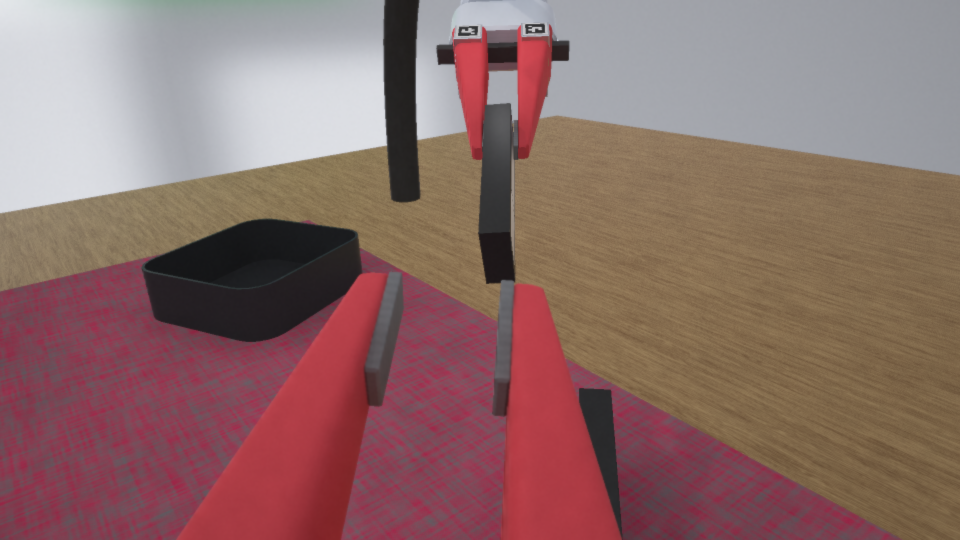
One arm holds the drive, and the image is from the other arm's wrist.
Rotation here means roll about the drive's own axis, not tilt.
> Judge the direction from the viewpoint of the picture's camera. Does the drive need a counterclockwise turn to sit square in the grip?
No
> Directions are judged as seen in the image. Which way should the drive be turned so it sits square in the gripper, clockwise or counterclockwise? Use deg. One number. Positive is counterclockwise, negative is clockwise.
-3
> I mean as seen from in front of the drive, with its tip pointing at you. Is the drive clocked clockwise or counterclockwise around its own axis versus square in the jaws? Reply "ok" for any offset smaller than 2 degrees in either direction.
Counterclockwise
